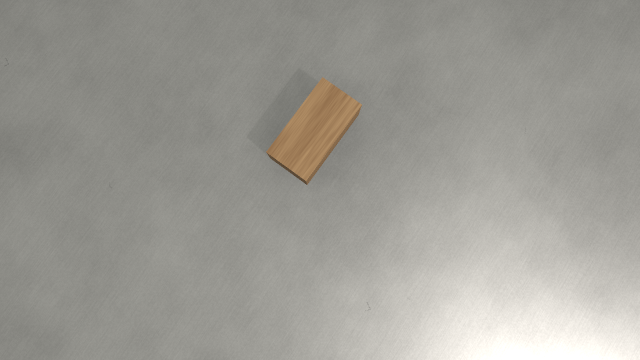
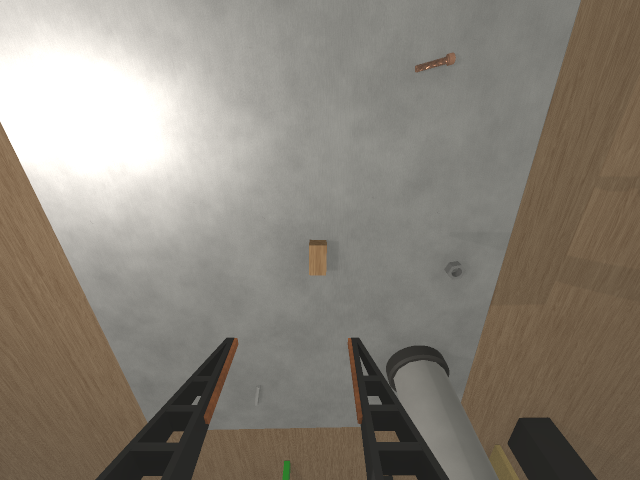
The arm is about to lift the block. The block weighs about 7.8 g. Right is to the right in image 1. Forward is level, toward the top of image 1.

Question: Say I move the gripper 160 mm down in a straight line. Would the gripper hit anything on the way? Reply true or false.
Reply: false
